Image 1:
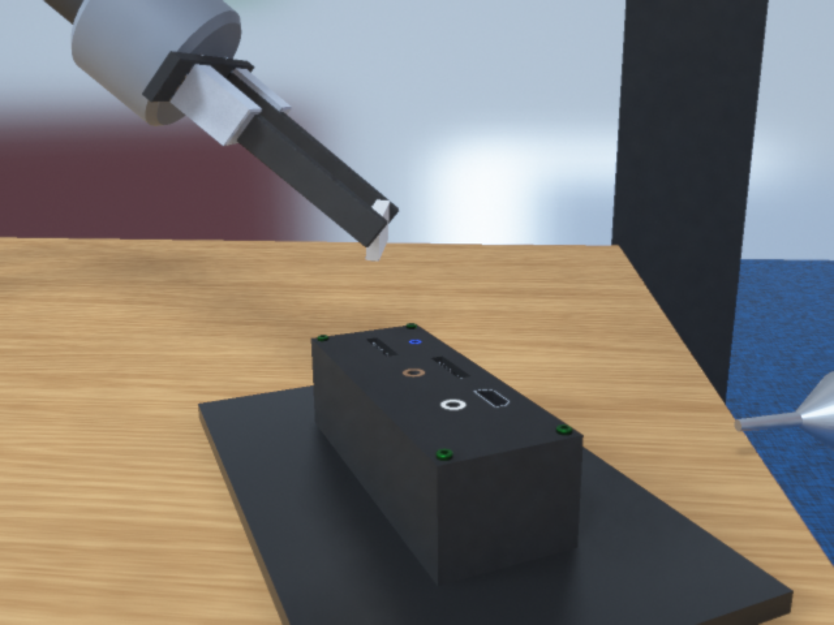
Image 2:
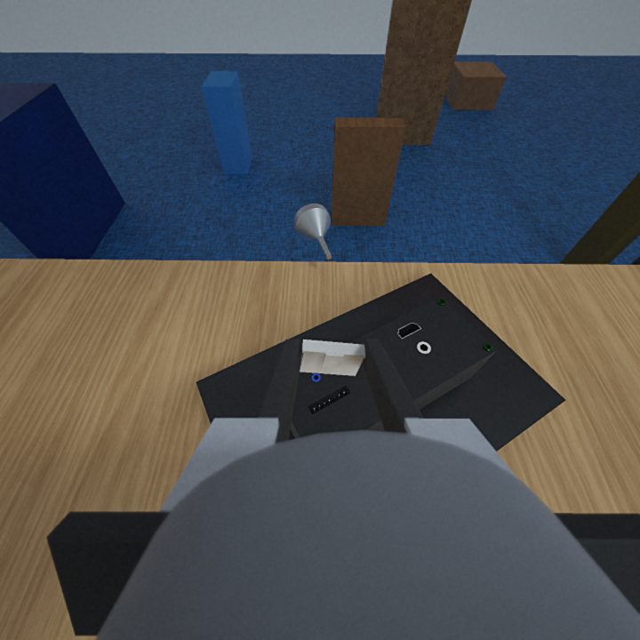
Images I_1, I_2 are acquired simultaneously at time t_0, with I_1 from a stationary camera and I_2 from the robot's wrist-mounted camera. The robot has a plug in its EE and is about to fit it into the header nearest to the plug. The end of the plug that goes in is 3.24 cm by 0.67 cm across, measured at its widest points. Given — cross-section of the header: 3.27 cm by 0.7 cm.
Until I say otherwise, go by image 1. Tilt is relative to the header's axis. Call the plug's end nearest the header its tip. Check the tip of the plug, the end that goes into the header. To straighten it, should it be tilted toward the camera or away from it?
Toward the camera
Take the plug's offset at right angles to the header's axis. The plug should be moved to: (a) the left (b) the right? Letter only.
b
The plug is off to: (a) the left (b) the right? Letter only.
a
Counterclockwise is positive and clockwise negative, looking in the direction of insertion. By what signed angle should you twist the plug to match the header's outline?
+29.6°
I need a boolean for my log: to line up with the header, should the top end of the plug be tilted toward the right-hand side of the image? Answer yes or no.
no
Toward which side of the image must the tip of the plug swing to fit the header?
Right
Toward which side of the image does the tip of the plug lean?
Left
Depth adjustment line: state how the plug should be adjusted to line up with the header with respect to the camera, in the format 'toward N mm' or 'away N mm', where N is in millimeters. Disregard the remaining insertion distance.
toward 2.7 mm
